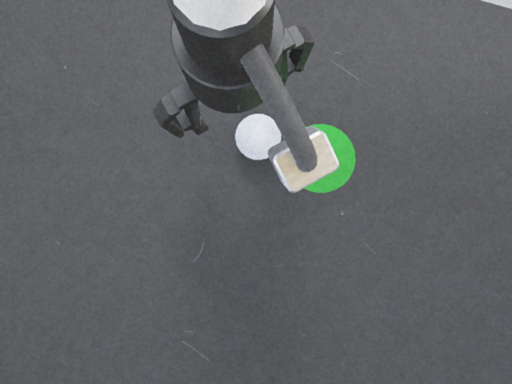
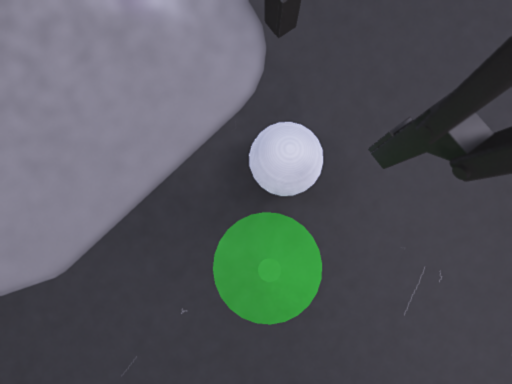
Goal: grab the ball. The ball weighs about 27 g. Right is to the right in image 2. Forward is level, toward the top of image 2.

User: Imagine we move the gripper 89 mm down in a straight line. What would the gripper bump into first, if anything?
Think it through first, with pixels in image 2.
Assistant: Path of the gripper's tip: [330, 86] to [300, 147]
Height above the table: 74 mm to -14 mm
After 75 mm, a finger hits the table at [269, 107].
Answer: The table
